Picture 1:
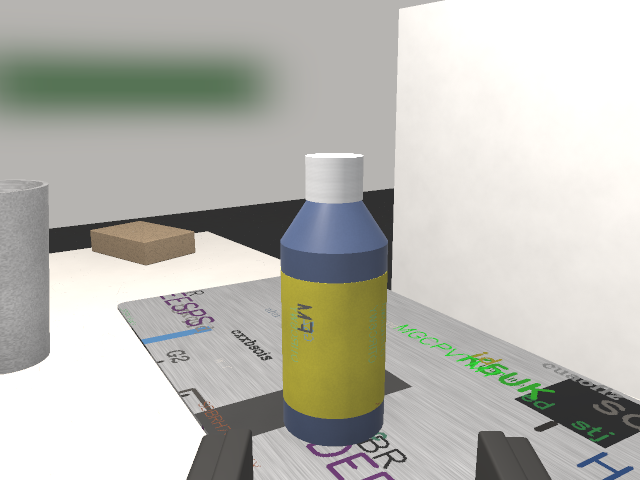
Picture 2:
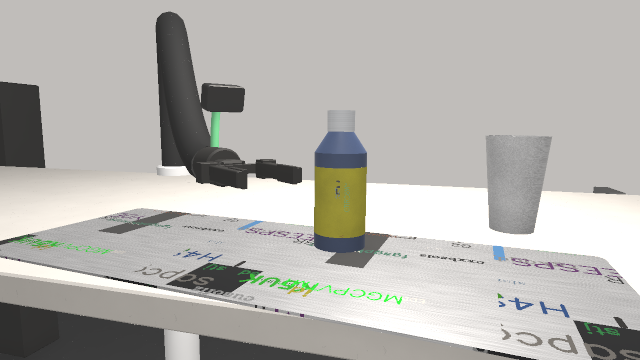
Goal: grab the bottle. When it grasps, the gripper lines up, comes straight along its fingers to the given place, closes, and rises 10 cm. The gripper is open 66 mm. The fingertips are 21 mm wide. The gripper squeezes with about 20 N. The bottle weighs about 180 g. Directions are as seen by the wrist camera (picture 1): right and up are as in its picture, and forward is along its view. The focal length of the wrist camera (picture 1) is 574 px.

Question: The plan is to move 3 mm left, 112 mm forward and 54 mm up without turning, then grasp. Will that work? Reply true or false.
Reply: true

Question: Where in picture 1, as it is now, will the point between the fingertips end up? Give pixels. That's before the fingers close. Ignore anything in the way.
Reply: [339, 266]

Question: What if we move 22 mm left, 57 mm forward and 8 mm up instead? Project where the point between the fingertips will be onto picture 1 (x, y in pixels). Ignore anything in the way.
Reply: [297, 389]
